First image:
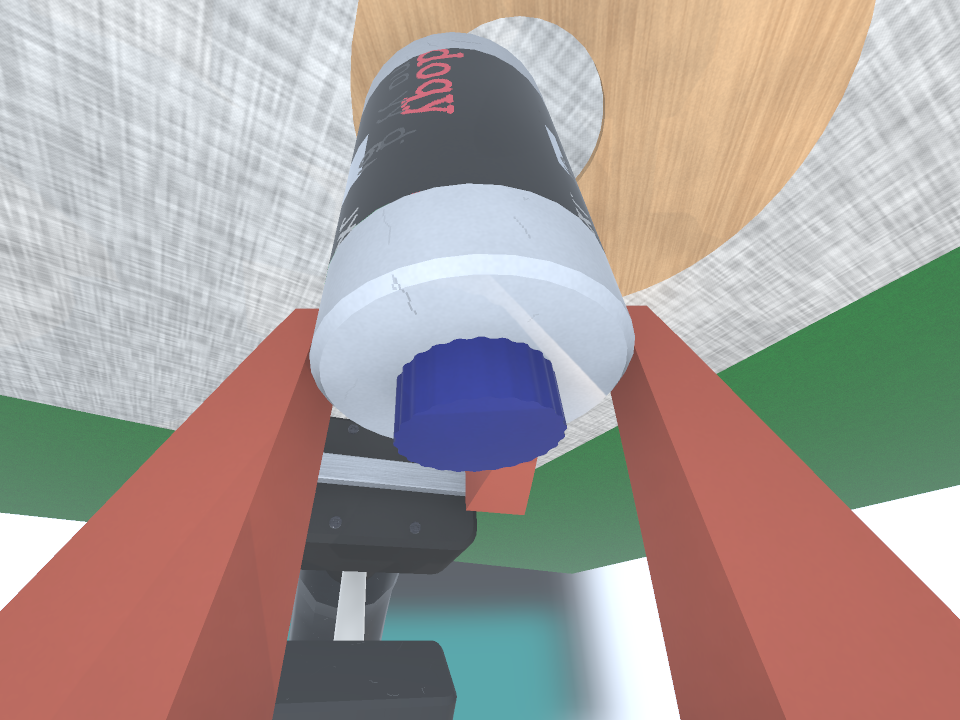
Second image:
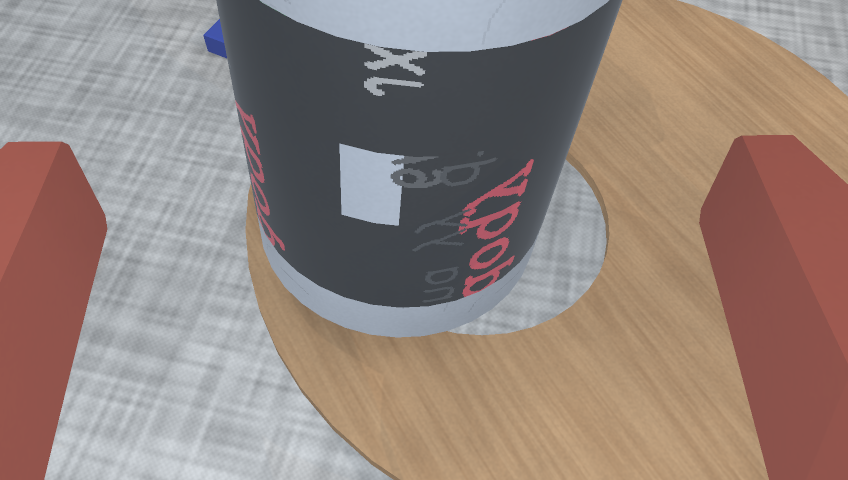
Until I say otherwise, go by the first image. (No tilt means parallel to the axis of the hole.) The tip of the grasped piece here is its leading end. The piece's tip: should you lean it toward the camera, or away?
away
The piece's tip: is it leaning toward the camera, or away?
toward
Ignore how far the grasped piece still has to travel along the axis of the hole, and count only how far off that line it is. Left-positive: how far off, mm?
20.3 mm
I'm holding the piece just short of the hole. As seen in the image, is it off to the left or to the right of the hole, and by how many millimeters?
To the left, 20.3 mm
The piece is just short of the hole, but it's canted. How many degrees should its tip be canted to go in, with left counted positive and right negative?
-3.1°
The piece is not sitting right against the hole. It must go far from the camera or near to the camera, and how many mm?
Far from the camera, by 1.6 mm.
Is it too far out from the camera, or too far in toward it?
Too far in toward the camera, 1.6 mm.
